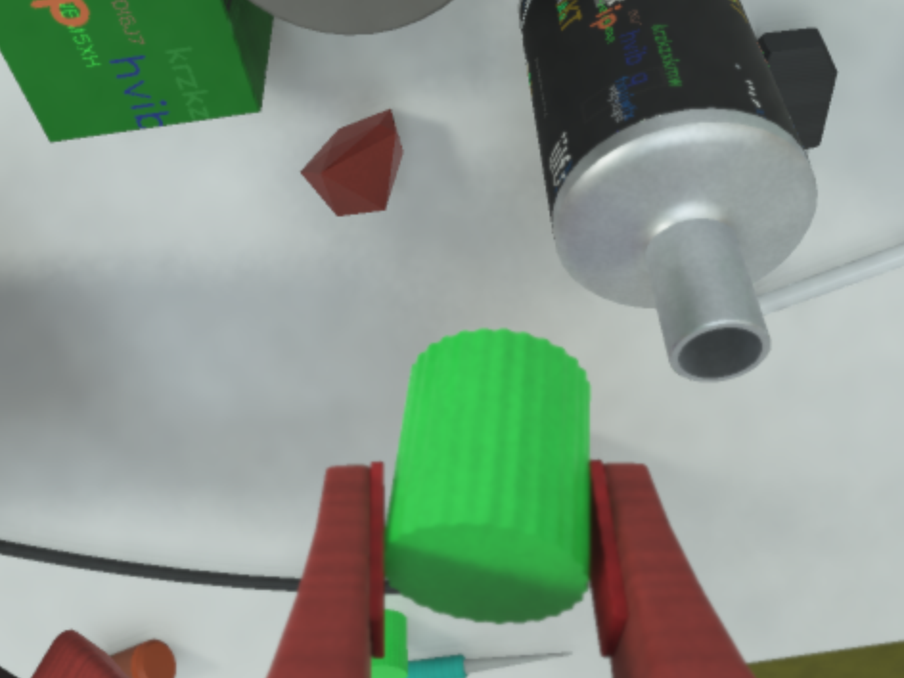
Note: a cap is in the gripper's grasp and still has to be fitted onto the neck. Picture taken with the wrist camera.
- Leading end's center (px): [498, 387]
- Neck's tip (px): [719, 353]
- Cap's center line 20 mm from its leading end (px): [484, 550]
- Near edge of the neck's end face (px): [717, 322]
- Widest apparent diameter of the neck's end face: 104 px
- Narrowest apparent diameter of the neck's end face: 59 px
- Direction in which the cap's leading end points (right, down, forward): [0.15, -0.73, 0.67]
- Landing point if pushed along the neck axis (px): [487, 267]
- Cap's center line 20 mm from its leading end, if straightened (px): [514, 553]
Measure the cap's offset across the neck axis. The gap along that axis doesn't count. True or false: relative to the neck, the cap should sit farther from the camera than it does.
True
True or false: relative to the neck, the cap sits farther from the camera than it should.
False
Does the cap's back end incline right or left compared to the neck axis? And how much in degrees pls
Left, 8°
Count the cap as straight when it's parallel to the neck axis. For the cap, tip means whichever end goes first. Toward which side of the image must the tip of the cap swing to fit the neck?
Left
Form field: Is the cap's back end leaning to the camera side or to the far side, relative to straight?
The back end leans 3° to the camera side.
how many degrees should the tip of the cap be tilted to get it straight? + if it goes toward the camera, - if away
+3°
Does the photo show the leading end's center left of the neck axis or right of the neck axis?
Left
